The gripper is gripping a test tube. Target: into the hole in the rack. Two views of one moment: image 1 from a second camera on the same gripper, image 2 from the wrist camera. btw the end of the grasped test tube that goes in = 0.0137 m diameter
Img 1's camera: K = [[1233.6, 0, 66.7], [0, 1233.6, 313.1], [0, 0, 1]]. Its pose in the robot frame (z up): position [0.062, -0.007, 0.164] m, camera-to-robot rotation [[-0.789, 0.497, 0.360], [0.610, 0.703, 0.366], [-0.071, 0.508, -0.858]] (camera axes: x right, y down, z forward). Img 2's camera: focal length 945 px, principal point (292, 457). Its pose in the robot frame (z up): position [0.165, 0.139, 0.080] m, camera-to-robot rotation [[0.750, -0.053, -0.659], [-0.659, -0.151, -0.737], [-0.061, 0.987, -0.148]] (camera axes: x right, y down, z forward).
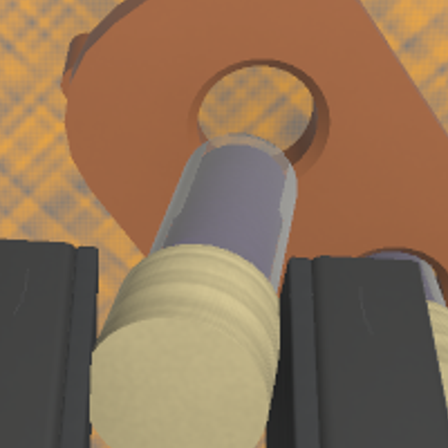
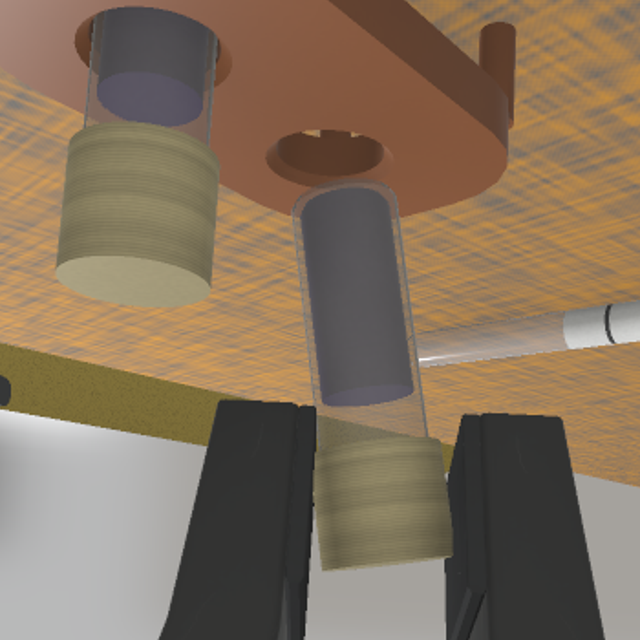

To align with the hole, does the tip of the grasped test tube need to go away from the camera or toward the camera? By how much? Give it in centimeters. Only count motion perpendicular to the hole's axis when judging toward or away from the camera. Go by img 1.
toward, 0.38 cm

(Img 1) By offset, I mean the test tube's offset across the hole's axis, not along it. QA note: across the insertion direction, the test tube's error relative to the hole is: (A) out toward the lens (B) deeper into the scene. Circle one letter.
B
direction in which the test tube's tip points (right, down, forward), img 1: [0.24, -0.49, 0.84]
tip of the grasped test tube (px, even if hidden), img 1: (239, 184)

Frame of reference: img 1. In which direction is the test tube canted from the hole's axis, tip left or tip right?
right
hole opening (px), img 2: (329, 161)
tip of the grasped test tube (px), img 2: (343, 199)
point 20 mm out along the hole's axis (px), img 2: (321, 303)
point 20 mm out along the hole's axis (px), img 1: (269, 196)
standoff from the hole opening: 0.73 cm
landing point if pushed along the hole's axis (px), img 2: (346, 146)

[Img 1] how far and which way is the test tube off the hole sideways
3.1 mm left

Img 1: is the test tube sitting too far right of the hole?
no
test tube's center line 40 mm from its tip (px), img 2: (381, 504)

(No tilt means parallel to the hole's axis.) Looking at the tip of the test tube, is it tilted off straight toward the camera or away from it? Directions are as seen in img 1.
Away

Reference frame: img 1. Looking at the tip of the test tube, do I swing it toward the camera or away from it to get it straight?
Toward
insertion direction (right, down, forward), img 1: [0.07, -0.51, 0.86]
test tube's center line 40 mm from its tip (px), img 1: (187, 356)
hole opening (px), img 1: (257, 127)
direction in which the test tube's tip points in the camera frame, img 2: [-0.11, -0.98, 0.15]
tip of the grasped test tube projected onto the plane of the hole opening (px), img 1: (237, 159)

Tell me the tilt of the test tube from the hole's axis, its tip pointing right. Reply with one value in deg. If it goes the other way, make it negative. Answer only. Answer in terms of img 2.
-10

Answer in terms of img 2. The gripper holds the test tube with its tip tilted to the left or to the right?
The tip is tilted to the left.
